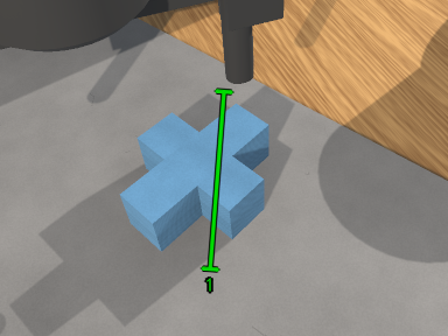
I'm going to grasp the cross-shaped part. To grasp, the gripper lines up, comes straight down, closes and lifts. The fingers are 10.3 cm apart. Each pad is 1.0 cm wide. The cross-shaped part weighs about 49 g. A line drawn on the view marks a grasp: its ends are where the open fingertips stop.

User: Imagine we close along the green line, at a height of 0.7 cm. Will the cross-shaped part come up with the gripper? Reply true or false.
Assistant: true
